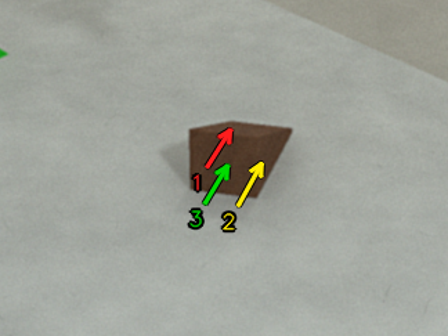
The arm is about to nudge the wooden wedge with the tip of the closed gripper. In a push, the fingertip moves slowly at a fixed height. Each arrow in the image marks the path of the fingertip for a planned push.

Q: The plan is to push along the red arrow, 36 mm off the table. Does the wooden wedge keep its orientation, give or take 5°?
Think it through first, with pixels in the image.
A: The push goes from (207, 166) to (230, 130).
In the image, it goes mostly up.
The center of mass is at (237, 149). Projected to the push's height, it's at (237, 118).
The push's line passes through the center of mass.
Pushing up, through the center of mass, slides it with almost no turn.
Answer: Yes
